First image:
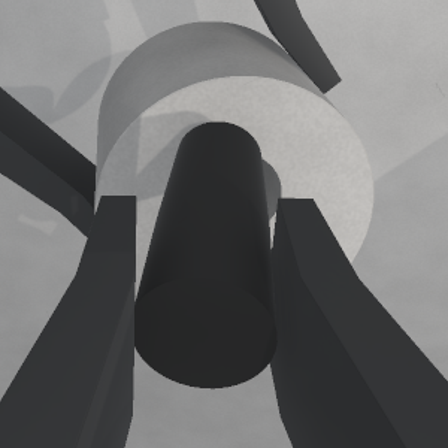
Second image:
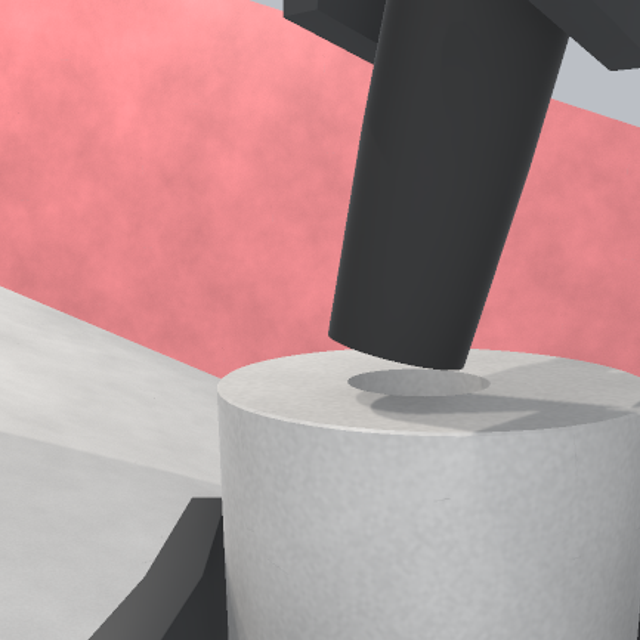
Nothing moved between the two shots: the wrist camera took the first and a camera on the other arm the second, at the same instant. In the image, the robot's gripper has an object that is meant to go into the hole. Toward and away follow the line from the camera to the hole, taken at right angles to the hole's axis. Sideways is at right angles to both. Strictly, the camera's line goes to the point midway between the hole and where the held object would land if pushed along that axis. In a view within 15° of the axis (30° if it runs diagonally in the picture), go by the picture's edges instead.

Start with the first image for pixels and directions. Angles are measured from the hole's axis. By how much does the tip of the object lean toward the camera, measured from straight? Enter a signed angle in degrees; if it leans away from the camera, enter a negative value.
3°

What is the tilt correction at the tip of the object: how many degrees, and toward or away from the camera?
3° away from the camera

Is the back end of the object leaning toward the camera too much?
No

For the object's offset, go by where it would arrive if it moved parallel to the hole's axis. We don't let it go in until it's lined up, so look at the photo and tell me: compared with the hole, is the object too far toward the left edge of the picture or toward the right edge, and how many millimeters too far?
Toward the left edge, 0.6 mm

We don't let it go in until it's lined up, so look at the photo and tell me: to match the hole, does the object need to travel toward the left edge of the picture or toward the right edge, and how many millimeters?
Toward the right edge, 0.6 mm

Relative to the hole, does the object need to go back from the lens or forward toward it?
Back from the lens, 11.4 mm.

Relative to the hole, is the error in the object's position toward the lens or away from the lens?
Toward the lens

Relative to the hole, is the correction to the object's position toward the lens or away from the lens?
Away from the lens

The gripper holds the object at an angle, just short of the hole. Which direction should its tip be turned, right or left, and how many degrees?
Left, 13 degrees
